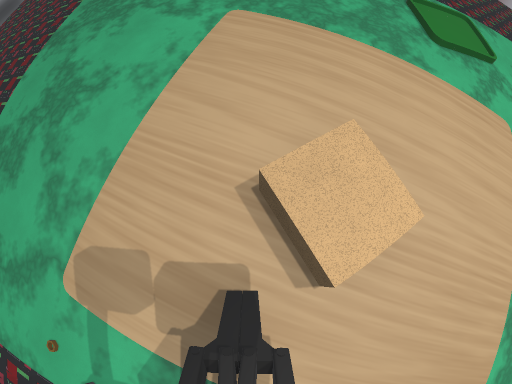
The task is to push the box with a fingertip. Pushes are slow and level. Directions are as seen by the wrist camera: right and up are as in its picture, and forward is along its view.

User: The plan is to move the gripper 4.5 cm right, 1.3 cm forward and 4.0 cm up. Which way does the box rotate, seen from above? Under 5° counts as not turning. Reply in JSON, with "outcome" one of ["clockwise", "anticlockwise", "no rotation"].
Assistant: {"outcome": "no rotation"}

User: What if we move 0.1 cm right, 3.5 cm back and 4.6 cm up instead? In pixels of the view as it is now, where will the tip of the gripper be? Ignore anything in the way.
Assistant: (239, 236)

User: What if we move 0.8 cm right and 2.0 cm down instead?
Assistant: (254, 326)

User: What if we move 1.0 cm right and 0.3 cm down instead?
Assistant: (258, 302)
